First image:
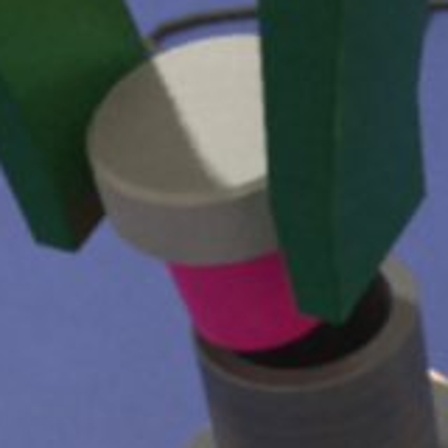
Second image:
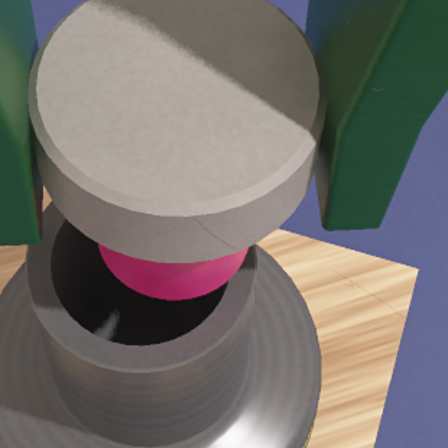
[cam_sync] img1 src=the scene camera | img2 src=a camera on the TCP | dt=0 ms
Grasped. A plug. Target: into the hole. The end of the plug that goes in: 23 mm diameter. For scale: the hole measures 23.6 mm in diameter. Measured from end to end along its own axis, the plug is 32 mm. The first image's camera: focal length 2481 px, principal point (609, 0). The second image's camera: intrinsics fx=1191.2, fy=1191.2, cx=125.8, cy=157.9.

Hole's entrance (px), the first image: (304, 308)
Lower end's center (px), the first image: (263, 295)
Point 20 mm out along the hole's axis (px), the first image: (284, 192)
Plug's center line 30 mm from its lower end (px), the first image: (216, 123)
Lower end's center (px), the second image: (173, 231)
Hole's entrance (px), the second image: (140, 260)
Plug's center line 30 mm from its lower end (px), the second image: (176, 93)
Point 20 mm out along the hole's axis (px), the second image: (134, 186)
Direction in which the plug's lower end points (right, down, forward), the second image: [0.02, 0.55, 0.84]
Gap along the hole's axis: 3.1 mm
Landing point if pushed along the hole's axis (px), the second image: (173, 241)
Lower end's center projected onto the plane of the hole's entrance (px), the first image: (266, 312)
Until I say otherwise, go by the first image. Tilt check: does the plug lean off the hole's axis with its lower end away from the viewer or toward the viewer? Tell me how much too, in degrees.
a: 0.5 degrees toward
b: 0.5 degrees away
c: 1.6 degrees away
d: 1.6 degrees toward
c
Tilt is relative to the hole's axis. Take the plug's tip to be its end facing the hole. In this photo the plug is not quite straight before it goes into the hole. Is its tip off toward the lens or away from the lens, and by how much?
Away from the lens, 1.6°
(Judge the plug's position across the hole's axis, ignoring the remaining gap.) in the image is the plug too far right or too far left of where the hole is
too far left
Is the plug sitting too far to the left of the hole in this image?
Yes
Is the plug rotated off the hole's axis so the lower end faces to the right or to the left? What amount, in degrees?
Right, 3.2 degrees
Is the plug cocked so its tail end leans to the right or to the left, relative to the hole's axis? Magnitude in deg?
Left, 3.2 degrees
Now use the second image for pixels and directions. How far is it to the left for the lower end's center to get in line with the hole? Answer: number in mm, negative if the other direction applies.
+4.5
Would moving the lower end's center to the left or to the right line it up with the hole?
Left
